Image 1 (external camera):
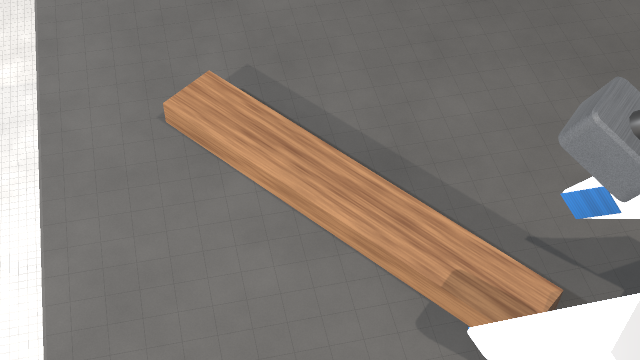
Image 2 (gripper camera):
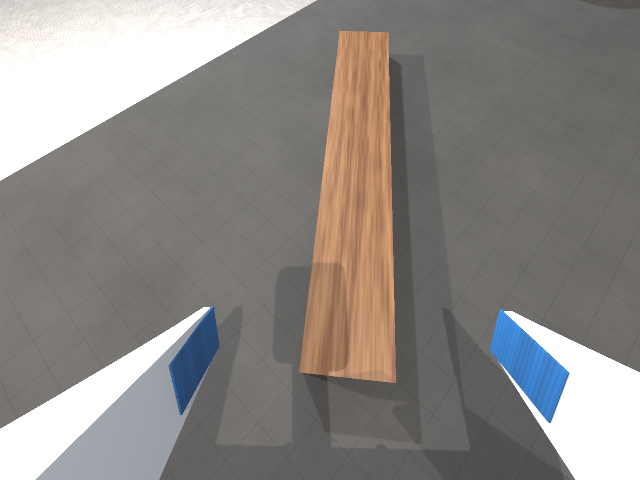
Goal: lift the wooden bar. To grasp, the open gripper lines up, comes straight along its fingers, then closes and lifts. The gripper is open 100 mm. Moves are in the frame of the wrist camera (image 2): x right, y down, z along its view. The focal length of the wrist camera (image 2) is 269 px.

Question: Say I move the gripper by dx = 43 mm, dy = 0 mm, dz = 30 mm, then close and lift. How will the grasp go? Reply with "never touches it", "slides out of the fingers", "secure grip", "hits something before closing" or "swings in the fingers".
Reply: hits something before closing

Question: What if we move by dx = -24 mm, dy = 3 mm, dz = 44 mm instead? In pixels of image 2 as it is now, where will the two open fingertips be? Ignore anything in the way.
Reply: [202, 305] and [392, 308]

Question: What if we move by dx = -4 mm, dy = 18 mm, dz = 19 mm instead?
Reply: [223, 353] and [454, 356]

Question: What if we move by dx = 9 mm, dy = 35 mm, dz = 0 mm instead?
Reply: [242, 420] and [519, 426]
